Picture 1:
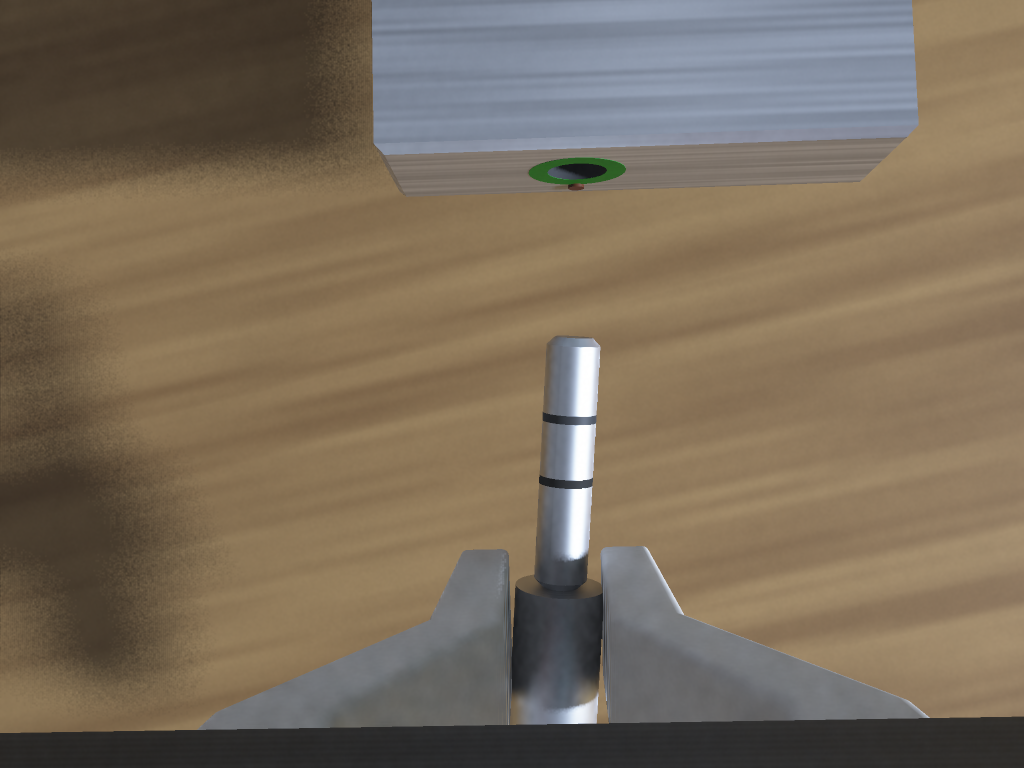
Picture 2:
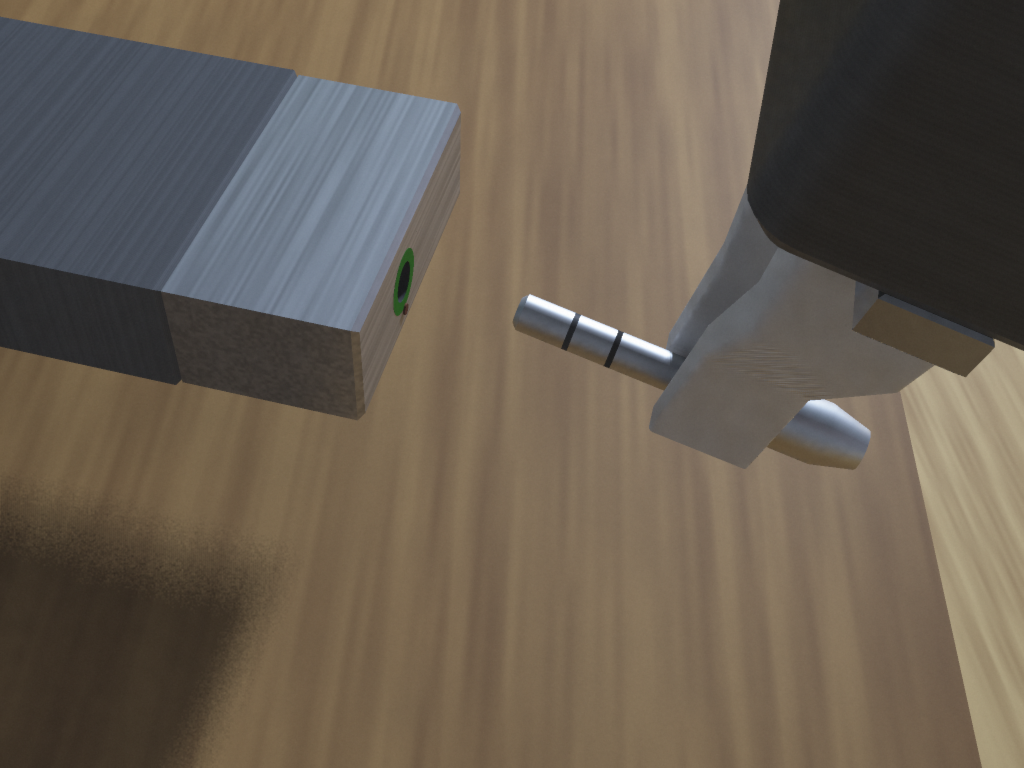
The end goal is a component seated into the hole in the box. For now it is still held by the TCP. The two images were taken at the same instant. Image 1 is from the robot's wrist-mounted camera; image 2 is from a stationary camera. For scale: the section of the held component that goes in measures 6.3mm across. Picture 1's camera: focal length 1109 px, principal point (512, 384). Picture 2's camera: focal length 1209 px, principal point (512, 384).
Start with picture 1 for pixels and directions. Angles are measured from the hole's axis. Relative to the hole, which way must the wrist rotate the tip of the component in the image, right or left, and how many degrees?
Left, 5 degrees
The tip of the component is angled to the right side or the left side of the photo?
It is angled to the right side.
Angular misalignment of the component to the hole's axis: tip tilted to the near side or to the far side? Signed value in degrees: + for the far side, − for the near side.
-10
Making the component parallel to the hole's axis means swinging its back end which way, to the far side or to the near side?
near side
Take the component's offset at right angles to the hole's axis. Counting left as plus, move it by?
-1 mm
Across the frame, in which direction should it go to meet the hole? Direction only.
right
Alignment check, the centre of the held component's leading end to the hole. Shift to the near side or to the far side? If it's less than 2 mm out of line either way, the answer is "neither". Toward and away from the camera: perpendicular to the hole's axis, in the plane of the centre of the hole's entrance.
neither
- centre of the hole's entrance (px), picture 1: (577, 171)
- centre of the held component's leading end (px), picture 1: (573, 337)
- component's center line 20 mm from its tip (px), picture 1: (564, 504)
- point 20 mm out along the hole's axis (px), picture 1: (582, 338)
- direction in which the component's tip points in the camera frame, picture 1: [0.05, -0.99, -0.10]
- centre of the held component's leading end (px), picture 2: (517, 310)
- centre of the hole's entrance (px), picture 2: (403, 281)
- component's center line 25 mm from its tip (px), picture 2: (659, 367)
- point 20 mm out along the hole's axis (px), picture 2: (520, 305)
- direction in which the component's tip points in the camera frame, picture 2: [-0.92, -0.38, 0.04]
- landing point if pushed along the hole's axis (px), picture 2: (402, 286)
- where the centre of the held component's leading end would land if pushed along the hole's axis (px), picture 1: (569, 172)
